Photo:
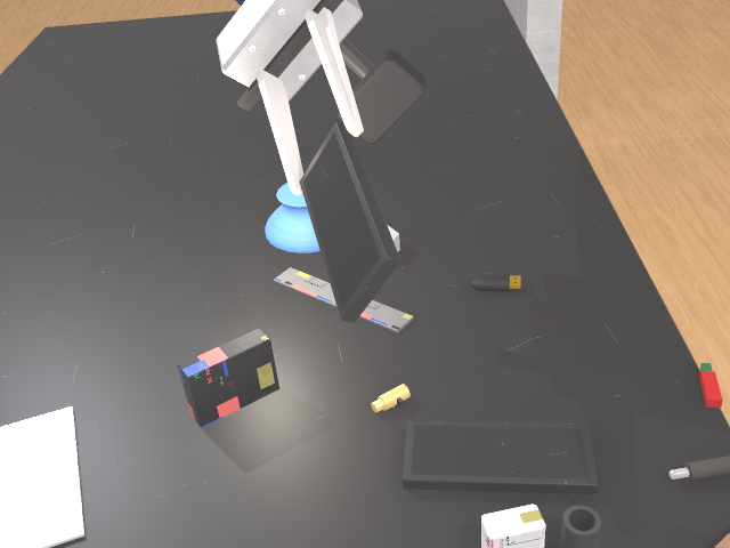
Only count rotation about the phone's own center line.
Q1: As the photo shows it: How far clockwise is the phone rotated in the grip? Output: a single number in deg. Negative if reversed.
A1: -11

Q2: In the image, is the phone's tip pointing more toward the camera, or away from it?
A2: Toward
